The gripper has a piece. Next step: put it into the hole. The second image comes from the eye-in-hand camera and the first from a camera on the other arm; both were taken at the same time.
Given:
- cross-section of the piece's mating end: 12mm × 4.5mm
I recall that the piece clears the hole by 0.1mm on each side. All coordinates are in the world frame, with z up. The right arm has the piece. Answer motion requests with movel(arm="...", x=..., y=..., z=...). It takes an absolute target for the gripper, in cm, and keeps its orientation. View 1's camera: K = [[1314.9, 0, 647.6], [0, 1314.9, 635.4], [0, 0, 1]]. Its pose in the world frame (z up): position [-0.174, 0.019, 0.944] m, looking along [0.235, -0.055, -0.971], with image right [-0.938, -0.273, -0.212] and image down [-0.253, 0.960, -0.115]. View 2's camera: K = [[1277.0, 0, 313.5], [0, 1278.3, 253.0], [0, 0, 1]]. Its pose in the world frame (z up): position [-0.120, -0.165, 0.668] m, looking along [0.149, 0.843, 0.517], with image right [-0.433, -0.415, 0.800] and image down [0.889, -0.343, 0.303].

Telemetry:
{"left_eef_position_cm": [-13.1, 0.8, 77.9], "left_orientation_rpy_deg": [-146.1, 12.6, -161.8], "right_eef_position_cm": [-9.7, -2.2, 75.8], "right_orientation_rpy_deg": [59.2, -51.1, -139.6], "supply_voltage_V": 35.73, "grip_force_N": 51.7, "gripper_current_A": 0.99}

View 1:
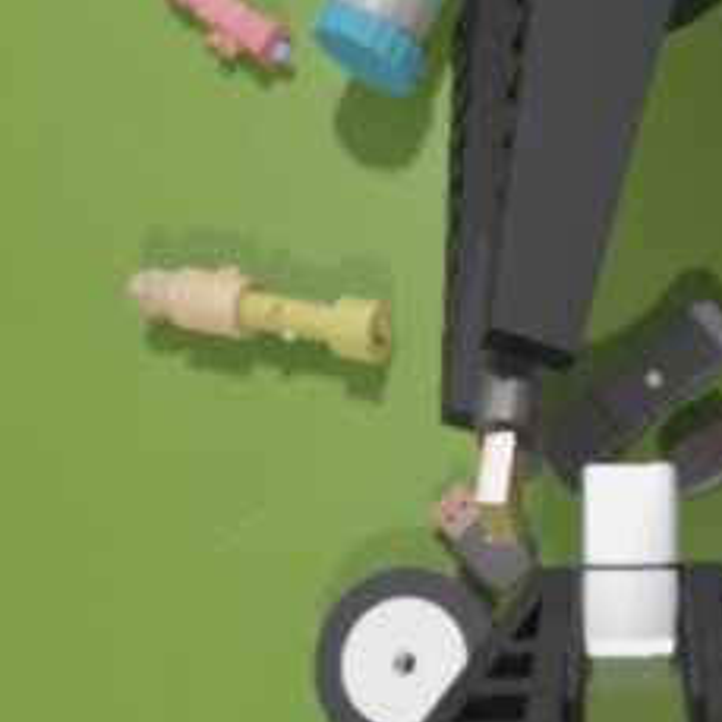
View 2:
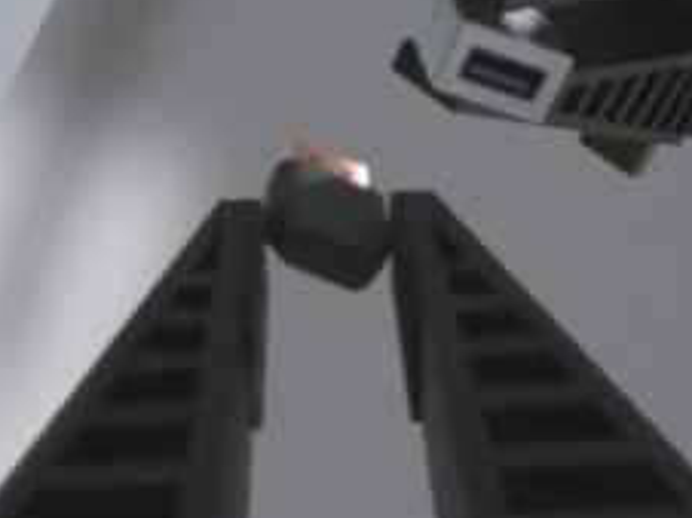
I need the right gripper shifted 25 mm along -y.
movel(arm="right", x=-9.7, y=-4.7, z=75.8)

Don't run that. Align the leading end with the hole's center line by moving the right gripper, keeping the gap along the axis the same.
movel(arm="right", x=-11.9, y=-3.3, z=77.5)
